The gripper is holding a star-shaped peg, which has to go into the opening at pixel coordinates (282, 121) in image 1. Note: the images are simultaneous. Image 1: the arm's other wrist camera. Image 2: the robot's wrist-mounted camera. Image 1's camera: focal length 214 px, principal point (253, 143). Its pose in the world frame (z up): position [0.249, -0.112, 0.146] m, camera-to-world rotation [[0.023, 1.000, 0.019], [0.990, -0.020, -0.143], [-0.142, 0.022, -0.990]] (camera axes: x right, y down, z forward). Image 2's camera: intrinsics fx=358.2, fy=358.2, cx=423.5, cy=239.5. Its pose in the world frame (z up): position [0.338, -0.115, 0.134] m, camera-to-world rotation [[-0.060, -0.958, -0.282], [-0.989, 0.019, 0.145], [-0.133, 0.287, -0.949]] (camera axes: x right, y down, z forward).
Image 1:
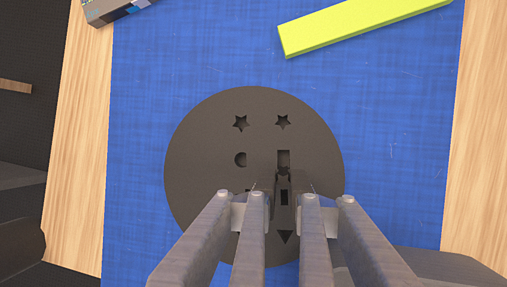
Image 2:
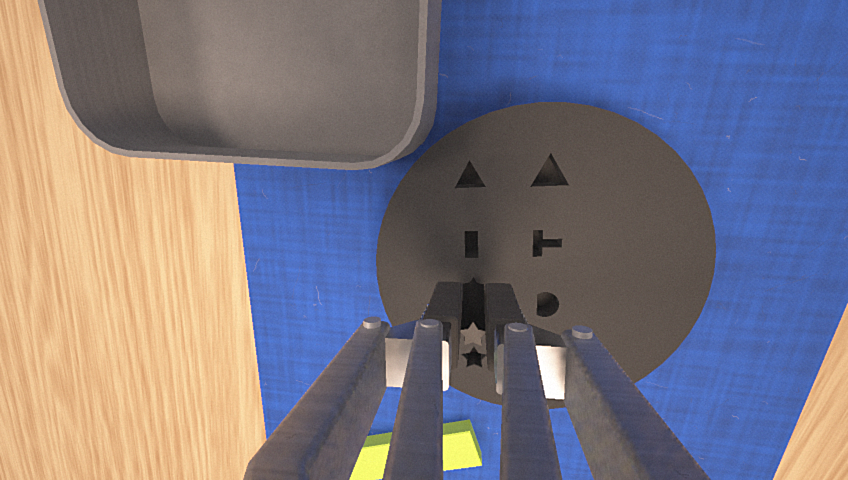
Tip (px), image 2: (473, 287)
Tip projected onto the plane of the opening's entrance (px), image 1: (283, 170)
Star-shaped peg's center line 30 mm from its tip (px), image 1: (283, 178)
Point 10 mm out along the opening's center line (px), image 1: (282, 120)
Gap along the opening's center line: 0 mm
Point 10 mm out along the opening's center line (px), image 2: (474, 371)
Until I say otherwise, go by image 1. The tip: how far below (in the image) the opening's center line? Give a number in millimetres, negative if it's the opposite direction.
36
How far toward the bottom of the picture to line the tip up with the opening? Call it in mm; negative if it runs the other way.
-36
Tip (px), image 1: (283, 170)
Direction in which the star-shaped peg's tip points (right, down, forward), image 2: [0.13, -0.29, 0.95]
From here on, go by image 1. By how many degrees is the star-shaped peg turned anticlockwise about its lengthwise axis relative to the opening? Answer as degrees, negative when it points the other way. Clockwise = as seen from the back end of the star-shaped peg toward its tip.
-2
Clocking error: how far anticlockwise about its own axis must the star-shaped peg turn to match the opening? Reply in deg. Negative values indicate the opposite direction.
2
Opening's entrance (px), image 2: (474, 358)
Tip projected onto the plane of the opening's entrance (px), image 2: (473, 287)
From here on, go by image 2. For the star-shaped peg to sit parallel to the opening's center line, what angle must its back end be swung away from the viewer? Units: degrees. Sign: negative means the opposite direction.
0
